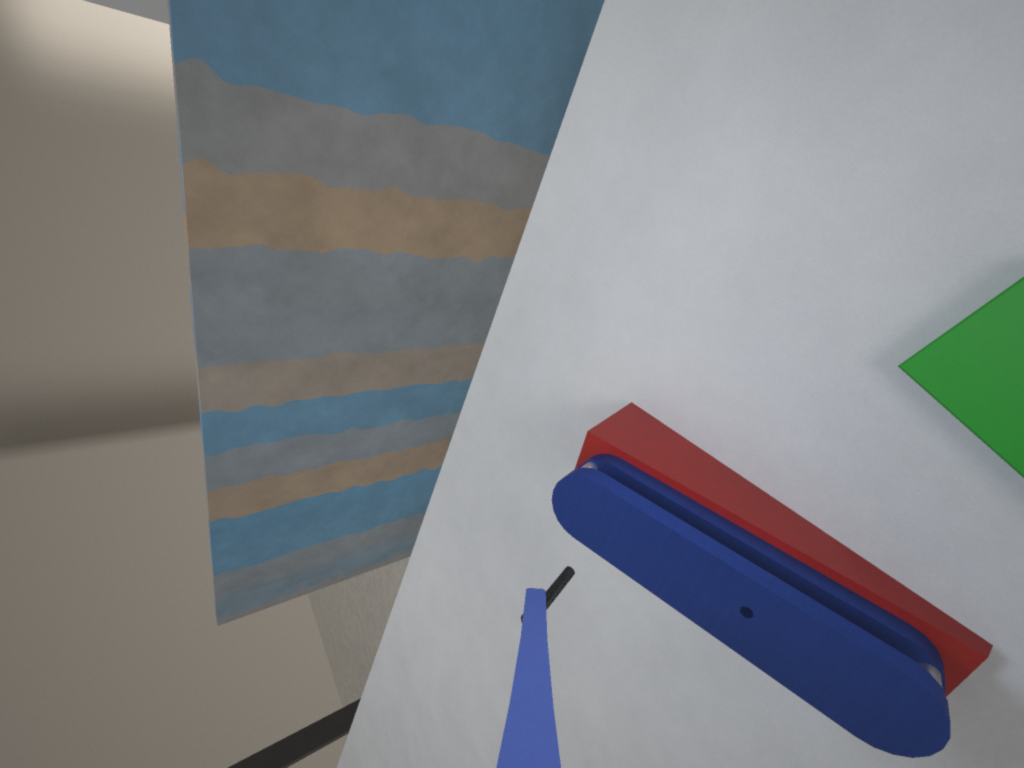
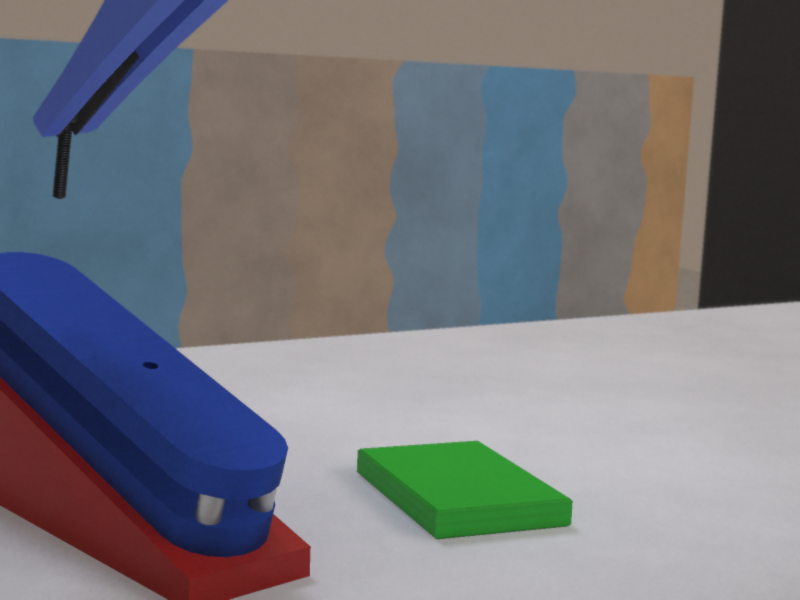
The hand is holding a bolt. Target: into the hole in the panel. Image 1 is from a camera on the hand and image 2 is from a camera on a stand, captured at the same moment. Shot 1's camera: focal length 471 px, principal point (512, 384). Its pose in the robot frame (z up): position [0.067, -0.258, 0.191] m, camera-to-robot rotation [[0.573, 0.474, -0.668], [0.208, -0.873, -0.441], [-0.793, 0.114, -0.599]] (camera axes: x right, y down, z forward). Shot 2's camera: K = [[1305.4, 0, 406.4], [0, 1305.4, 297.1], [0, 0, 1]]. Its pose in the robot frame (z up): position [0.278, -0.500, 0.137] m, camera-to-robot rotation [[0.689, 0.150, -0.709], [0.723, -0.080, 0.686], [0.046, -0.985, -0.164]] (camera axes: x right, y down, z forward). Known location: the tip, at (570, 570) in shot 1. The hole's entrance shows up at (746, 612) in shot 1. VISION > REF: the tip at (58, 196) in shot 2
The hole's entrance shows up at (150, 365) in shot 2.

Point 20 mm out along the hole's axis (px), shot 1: (726, 665)
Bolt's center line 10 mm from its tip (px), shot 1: (550, 594)
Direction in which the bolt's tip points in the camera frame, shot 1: [0.59, -0.33, 0.74]
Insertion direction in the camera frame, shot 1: [0.61, -0.24, 0.76]
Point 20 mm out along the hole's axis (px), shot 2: (166, 278)
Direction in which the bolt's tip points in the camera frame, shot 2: [-0.20, 0.88, 0.43]
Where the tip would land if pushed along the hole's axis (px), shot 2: (45, 288)
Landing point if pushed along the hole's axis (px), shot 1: (608, 531)
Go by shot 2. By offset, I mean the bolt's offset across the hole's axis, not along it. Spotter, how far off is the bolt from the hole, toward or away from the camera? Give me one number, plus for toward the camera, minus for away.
-32 mm
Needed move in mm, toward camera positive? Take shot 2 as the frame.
32 mm
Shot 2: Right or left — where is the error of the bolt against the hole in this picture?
Left
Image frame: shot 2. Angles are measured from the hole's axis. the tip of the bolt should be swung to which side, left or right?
left
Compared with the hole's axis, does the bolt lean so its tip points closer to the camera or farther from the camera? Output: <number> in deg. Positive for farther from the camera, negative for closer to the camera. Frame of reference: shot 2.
5
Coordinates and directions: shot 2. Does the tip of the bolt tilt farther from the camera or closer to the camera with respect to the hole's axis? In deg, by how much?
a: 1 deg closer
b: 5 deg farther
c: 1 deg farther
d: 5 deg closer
b
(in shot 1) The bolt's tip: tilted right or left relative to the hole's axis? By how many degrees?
Left, 3 deg
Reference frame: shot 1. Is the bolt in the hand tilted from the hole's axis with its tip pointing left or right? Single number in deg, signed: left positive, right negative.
3
